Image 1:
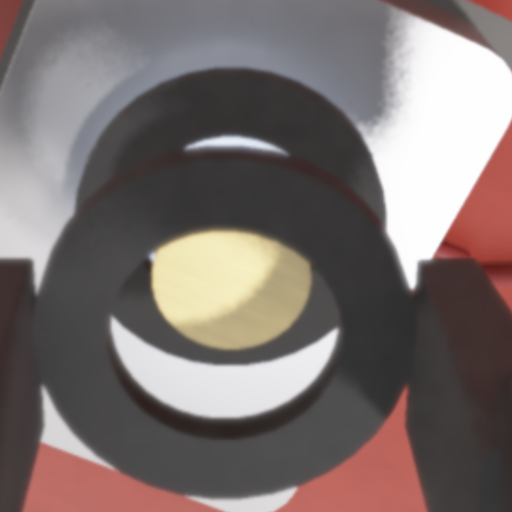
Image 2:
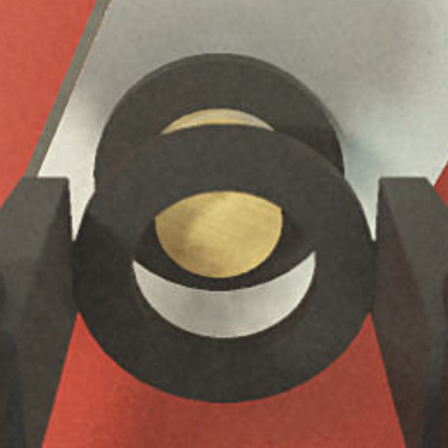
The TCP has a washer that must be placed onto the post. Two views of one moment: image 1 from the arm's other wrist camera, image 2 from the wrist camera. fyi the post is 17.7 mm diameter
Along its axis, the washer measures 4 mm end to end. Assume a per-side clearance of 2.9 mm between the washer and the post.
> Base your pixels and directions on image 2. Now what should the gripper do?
It's lined up and straight, so slide it straight on.
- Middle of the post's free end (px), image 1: (231, 279)
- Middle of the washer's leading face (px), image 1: (224, 319)
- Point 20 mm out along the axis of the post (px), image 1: (232, 370)
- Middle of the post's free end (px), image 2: (218, 221)
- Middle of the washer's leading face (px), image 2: (224, 260)
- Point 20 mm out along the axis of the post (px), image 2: (217, 295)
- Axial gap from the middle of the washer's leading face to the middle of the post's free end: 10.4 mm
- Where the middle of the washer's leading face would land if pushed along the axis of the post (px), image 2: (224, 224)
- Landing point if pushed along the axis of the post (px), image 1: (224, 275)
